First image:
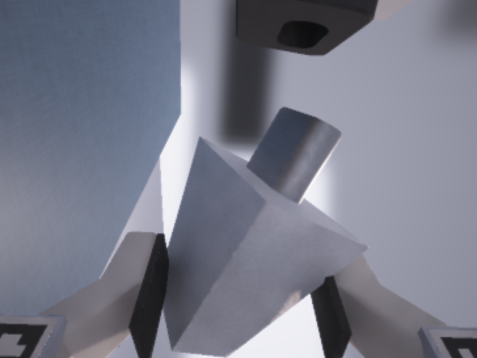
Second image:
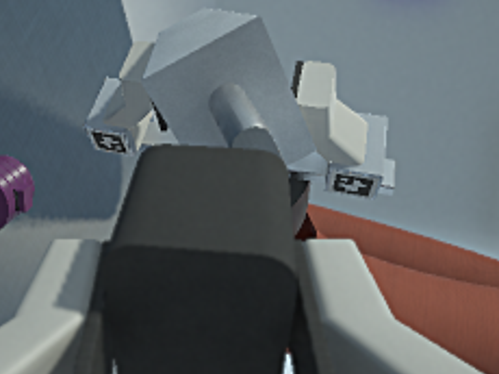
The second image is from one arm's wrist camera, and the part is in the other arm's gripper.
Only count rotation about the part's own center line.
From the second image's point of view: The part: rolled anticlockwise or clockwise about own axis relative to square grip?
Anticlockwise
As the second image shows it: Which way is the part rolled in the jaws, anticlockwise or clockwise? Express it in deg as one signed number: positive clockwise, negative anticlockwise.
-26
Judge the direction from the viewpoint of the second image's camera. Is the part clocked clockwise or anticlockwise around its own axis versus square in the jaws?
Anticlockwise
